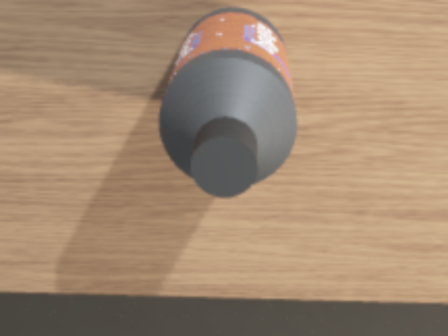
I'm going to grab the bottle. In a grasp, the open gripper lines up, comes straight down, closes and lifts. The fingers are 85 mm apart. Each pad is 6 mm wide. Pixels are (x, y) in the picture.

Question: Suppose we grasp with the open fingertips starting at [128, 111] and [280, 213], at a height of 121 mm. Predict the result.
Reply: It slips out as the fingers close.
